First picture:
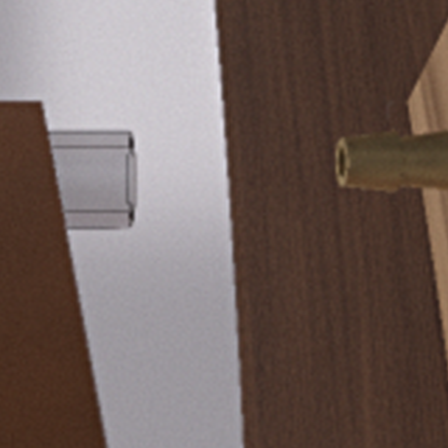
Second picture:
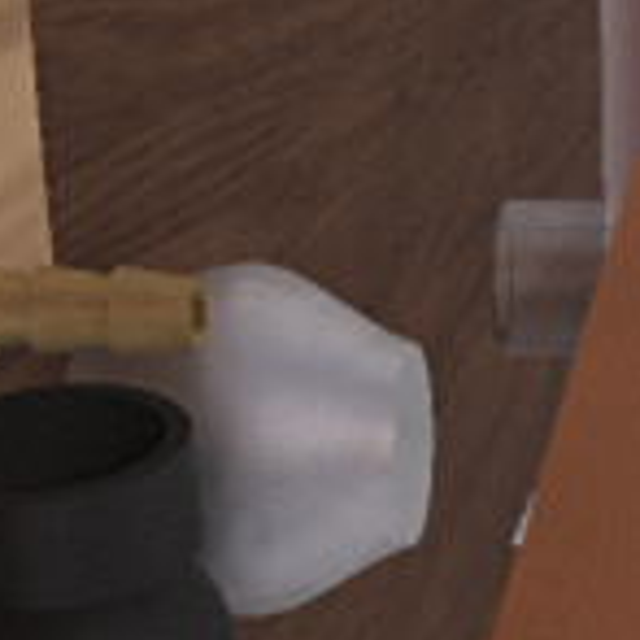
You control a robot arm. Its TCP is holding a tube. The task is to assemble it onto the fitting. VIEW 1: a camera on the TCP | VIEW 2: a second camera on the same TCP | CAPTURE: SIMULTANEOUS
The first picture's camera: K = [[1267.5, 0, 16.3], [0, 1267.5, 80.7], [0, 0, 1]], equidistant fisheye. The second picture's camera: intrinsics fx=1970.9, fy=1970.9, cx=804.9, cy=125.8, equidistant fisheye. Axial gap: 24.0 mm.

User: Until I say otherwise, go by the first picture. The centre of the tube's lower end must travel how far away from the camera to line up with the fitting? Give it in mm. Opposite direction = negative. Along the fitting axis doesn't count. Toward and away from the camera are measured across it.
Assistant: -2.7
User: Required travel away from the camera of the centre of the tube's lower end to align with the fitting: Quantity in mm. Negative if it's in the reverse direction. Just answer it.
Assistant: -2.7
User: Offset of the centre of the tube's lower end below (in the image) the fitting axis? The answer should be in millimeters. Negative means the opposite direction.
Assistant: 1.8
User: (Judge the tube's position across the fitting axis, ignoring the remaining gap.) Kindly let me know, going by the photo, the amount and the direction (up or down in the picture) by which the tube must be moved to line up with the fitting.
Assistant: Up, 1.8 mm
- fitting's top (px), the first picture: [341, 161]
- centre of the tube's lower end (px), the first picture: [131, 179]
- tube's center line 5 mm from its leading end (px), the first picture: [87, 179]
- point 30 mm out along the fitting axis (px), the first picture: [79, 163]
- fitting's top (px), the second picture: [197, 313]
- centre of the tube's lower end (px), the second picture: [502, 278]
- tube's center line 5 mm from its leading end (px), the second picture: [570, 278]
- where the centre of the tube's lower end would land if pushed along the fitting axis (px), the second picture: [192, 274]
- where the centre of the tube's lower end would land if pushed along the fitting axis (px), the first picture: [336, 177]
